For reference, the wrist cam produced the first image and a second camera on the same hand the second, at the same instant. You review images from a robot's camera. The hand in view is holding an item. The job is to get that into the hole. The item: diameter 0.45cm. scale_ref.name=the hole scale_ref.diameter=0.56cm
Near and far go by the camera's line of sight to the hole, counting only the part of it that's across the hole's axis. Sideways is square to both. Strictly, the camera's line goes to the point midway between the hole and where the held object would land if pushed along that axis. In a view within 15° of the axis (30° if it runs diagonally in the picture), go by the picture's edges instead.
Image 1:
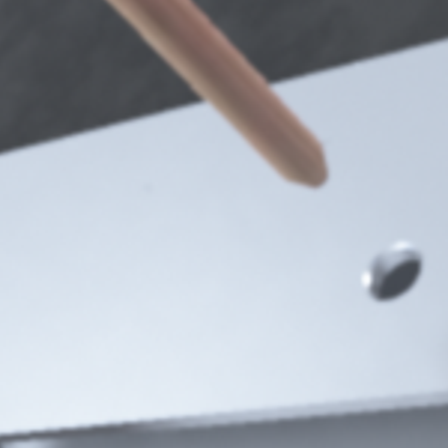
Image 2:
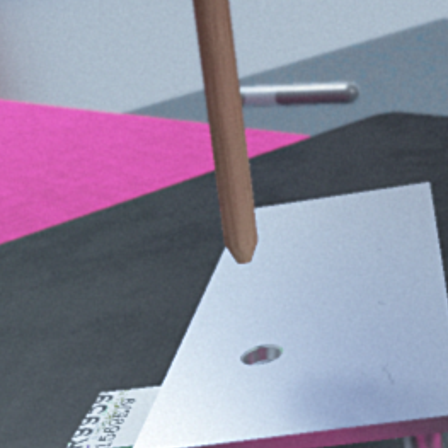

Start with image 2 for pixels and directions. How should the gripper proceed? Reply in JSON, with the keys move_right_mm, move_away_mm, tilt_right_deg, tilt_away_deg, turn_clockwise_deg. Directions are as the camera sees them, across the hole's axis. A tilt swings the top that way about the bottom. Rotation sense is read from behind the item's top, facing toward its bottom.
{"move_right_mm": -0.5, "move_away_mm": 0.8, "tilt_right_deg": -5, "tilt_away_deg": -4, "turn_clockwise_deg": 0}
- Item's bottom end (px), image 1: (319, 179)
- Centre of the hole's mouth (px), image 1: (393, 272)
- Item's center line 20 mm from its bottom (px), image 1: (174, 25)
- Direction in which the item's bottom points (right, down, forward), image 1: [0.63, 0.49, 0.60]
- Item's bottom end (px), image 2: (244, 261)
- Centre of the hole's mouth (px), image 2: (261, 354)
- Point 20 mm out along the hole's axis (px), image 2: (231, 221)
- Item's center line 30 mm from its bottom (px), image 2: (214, 29)
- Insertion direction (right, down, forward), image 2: [0.17, 0.90, 0.39]
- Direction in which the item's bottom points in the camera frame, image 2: [0.09, 0.94, 0.32]
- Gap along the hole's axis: 14.3 mm
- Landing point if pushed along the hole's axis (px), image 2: (265, 356)
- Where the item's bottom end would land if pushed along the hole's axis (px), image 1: (400, 265)
